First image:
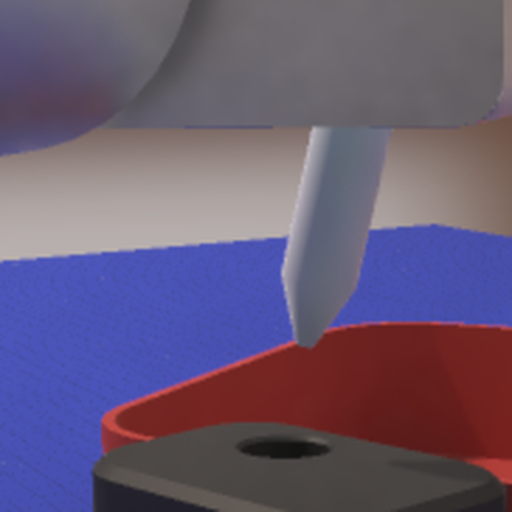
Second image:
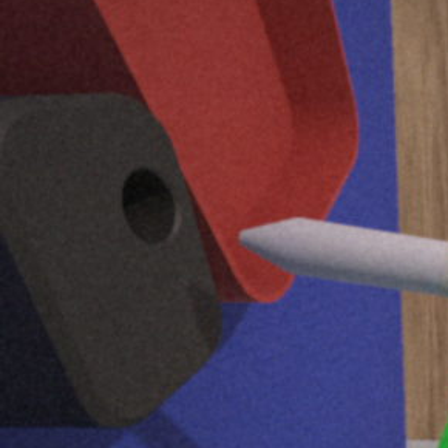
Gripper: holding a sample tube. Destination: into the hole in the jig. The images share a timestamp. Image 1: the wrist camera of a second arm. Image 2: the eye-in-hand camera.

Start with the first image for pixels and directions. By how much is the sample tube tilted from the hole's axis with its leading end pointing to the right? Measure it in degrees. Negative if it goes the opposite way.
-13

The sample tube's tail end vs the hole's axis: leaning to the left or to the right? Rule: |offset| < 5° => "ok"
Right

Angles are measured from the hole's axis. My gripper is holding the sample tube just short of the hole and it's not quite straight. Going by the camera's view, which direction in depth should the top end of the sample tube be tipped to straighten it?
Away from the camera

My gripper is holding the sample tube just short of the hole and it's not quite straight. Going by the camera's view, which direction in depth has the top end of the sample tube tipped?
Toward the camera

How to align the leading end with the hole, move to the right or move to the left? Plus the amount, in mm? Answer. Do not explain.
Left, 3.4 mm

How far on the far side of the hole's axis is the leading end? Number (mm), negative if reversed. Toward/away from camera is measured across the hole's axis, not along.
-5.6

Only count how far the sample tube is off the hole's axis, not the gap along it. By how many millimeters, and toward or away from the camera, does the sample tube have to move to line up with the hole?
5.6 mm away from the camera.

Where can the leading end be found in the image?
[304, 344]

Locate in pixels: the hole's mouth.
[285, 446]

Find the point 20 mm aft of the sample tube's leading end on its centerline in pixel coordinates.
[330, 226]

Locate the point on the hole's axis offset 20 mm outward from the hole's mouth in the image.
[283, 328]

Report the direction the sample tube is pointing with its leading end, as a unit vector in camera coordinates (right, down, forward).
[-0.16, 0.95, 0.26]

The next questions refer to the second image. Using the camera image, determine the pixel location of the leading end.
[241, 237]

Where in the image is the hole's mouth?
[153, 207]

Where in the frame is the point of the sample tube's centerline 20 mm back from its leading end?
[339, 252]

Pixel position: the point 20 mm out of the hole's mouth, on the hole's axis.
[246, 206]

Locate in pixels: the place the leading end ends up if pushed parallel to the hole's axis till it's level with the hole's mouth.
[157, 238]

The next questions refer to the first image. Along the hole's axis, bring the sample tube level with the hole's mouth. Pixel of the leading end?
[306, 454]
